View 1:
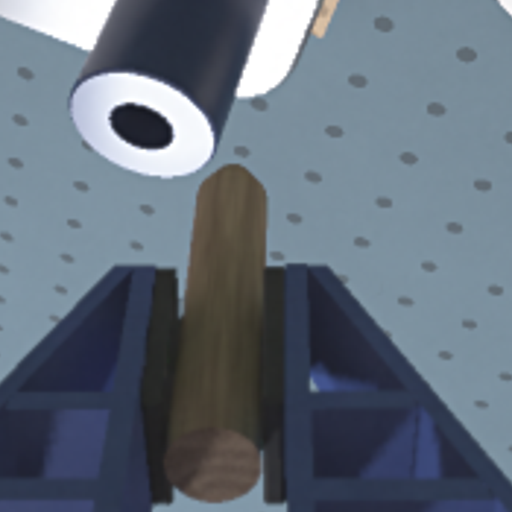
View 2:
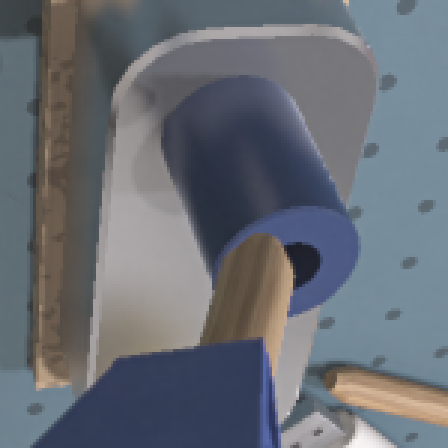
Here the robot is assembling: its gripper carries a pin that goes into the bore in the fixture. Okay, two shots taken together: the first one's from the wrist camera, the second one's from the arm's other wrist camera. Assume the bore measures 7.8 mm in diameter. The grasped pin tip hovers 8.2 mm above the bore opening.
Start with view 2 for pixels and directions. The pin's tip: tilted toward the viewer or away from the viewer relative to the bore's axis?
Away
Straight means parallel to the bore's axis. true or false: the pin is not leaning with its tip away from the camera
false
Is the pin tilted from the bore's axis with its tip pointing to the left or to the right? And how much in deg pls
20.0° right
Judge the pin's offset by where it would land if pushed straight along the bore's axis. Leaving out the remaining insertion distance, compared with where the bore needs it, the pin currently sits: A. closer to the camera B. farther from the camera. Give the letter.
A
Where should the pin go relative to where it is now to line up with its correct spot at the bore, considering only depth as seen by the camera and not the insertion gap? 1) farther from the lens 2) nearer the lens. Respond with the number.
1
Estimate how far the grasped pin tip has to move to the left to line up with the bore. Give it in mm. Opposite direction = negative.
-2
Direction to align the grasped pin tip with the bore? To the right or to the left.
Right
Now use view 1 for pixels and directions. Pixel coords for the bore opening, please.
(141, 127)
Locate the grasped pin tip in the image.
(233, 180)
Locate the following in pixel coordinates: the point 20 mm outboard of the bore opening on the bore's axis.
(83, 267)
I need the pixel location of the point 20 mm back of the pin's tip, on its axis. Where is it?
(226, 283)
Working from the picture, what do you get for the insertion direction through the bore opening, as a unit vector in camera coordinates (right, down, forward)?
[0.25, -0.79, 0.56]
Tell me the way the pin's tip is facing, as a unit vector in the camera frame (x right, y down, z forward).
[0.02, -0.52, 0.85]
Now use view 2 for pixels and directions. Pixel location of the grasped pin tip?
(262, 249)
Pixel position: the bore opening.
(288, 268)
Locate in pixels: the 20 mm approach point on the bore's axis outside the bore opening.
(346, 402)
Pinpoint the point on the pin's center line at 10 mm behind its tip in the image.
(248, 310)
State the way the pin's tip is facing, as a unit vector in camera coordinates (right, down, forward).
[0.14, -0.64, 0.75]
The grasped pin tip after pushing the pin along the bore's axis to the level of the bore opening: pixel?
(239, 195)
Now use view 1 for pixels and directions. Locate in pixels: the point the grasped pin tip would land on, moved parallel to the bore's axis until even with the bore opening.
(253, 123)
